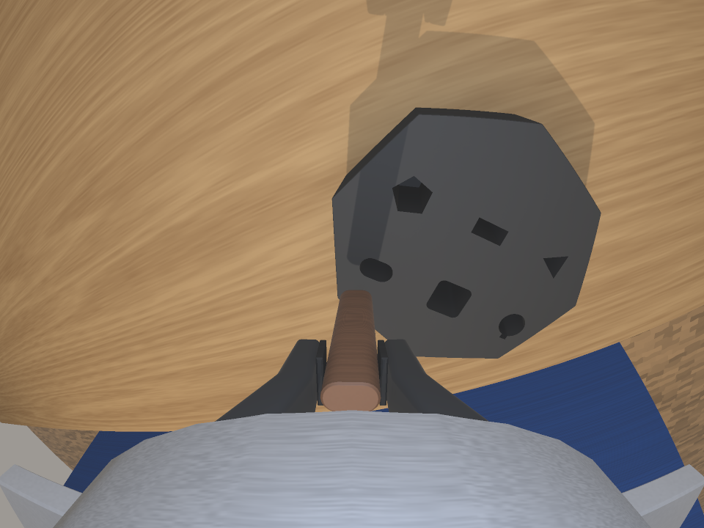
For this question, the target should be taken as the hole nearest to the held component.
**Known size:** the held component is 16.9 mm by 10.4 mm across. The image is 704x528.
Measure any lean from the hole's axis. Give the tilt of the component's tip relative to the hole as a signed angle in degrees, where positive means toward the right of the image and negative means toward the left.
-4°
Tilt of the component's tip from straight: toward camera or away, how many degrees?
Away, 18°
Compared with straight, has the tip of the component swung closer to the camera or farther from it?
farther
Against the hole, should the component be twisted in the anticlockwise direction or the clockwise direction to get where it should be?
clockwise
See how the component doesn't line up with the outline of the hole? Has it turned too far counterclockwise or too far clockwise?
counterclockwise
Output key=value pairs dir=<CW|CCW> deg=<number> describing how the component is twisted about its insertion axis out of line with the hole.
dir=CCW deg=22
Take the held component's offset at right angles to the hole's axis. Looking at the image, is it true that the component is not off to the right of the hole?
Yes
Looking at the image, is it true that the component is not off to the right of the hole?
Yes
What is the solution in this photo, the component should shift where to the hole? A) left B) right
B
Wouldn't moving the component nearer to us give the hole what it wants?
Yes
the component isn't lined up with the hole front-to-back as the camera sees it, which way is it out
back, away from the camera
